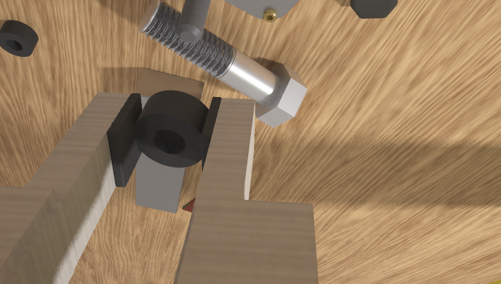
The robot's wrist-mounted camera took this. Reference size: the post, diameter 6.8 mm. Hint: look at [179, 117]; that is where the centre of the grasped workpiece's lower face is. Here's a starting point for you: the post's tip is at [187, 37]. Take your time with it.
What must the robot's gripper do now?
Swing the grasped workpiece's tail end 6 degrees right and 13 degrees to the far side, pivoting on its leading end. Shift the grasped workpiece 3.2 mm left and 1.1 mm to the far side. Then guide it straight on.
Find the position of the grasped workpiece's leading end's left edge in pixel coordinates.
[145, 105]
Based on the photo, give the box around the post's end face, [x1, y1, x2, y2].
[180, 31, 195, 42]
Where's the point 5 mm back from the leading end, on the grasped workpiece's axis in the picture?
[173, 132]
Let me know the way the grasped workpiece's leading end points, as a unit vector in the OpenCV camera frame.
[0.17, -0.69, 0.70]
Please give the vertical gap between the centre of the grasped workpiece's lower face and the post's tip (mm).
25.4 mm
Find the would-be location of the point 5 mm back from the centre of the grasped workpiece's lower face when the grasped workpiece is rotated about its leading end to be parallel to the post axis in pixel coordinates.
[174, 135]
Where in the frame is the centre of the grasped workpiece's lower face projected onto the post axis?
[165, 116]
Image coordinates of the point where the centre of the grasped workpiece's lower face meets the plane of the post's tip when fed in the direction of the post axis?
[200, 38]
